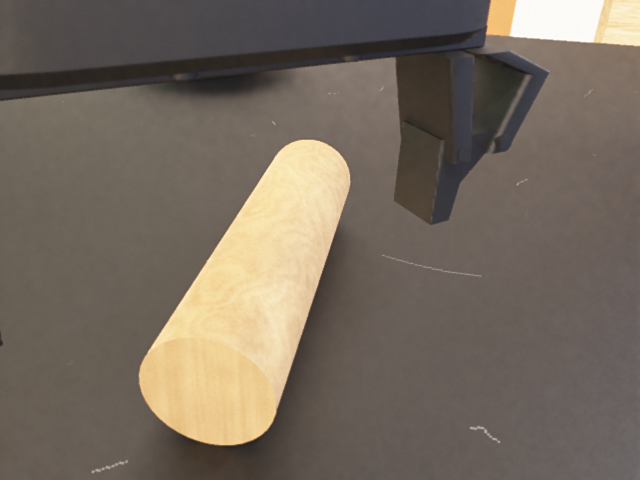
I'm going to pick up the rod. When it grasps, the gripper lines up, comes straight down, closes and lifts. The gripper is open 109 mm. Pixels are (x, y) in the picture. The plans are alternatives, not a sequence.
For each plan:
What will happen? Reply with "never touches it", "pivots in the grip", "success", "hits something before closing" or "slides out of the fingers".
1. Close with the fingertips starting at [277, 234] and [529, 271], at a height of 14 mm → hits something before closing
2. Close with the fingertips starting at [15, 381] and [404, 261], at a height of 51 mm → never touches it
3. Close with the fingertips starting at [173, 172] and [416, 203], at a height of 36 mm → slides out of the fingers
